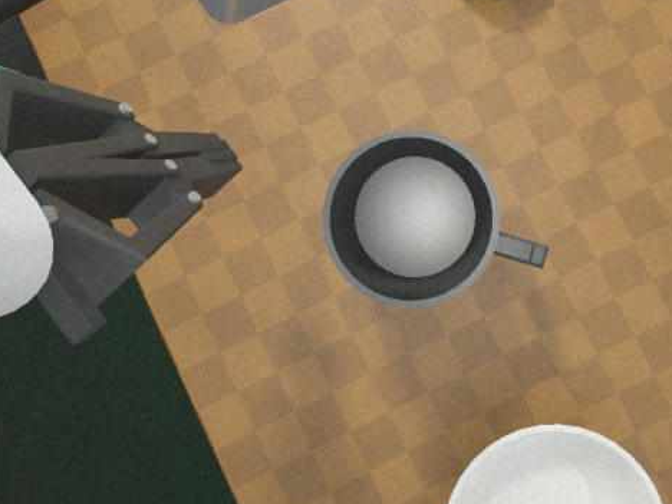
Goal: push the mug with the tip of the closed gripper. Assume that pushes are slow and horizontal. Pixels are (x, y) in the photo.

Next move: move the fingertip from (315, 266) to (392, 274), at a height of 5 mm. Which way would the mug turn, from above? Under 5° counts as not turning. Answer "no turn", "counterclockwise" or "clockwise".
counterclockwise

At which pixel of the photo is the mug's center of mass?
(423, 219)

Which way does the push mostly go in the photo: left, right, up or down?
right
